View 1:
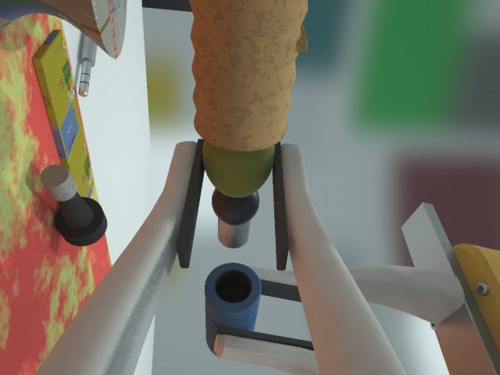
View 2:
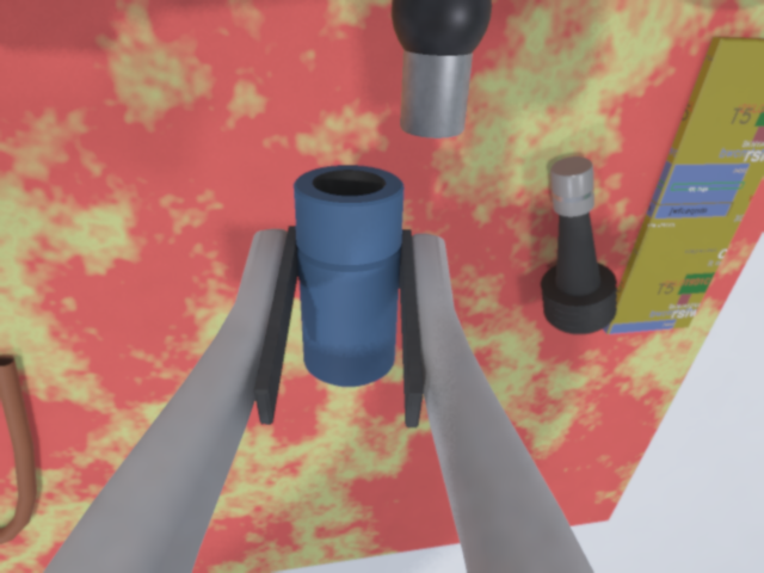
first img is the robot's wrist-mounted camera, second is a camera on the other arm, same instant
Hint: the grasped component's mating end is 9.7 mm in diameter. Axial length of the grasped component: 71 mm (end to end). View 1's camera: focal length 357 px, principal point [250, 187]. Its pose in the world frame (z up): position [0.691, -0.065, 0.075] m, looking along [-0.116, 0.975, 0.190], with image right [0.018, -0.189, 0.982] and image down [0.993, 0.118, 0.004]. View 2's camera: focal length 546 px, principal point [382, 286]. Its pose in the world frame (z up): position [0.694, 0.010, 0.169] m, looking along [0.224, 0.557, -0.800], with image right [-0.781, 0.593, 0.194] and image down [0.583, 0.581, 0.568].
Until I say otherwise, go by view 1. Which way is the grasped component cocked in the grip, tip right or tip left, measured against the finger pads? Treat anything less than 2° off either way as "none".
Left

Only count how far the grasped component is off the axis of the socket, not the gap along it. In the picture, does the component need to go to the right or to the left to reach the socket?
It needs to go to the right.

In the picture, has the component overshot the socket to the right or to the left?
It has overshot to the left.

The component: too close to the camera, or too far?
Too far
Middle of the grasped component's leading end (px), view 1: [233, 236]
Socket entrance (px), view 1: [233, 285]
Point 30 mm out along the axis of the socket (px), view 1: [238, 220]
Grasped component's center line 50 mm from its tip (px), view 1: [242, 91]
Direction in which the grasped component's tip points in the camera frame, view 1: [-0.07, 0.72, 0.69]
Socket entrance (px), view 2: [349, 182]
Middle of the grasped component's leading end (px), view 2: [431, 129]
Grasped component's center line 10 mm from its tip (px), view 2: [437, 57]
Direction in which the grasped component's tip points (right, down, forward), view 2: [-0.03, 0.85, 0.52]
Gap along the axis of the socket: 8.1 mm
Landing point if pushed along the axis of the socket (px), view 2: [427, 180]
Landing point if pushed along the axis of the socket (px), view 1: [232, 252]

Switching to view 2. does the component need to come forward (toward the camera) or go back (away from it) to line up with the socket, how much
forward, 1.9 mm

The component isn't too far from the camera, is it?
Yes, it is.
